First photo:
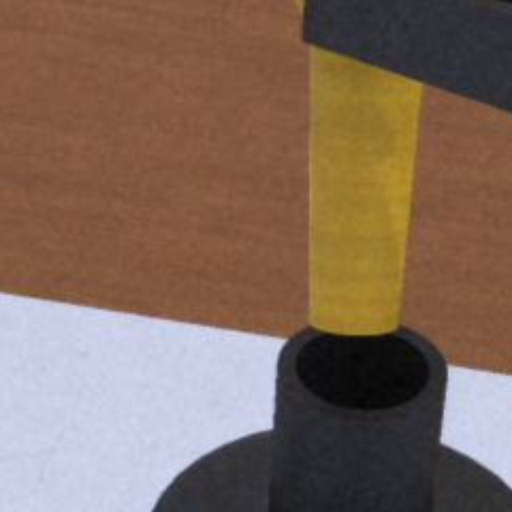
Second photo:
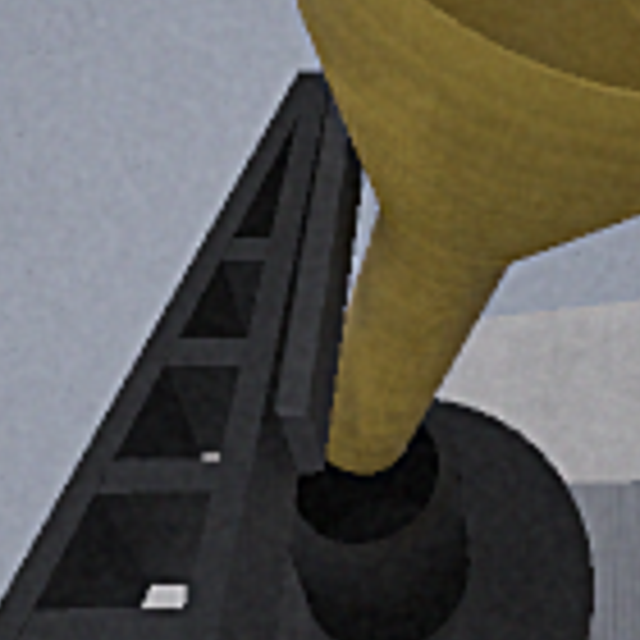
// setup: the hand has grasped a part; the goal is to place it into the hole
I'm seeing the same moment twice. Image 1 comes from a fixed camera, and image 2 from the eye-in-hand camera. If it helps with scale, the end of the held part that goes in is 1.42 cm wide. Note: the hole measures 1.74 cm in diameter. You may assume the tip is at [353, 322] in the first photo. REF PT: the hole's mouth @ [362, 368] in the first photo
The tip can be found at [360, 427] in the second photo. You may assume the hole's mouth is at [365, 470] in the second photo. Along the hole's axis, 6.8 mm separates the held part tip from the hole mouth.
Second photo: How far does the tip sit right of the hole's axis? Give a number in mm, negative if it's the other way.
0.6
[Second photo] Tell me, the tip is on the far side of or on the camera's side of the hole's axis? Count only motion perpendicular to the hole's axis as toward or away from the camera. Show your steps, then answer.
The second photo: tip at [360, 427], hole at [365, 470]
The first photo: tip at [353, 322], hole at [362, 368]
Let g be the gap along the axis, d the offset away from the second photo's camera, and s the offset to the right in the second photo
s ≈ 0.6 mm
In the second photo it looks 4.6 mm out along the axis: 0.47 g + 0.88 d = 4.6
In the first photo it looks 5.6 mm out along the axis: 0.8 g - 0.09 d + 0.6 s = 5.6
Solving: g = 6.7 mm, d = 1.6 mm
Answer: far side
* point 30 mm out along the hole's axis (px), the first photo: [379, 171]
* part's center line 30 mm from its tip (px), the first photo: [365, 87]
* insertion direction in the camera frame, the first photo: [-0.03, 0.77, 0.64]
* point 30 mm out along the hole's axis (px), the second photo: [331, 326]
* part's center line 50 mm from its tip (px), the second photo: [497, 117]
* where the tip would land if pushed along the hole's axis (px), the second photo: [367, 456]
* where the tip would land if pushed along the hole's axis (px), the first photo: [349, 365]
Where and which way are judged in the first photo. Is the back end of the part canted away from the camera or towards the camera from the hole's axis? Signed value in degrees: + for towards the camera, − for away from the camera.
-21
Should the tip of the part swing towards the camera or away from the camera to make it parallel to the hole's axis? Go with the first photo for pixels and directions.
away
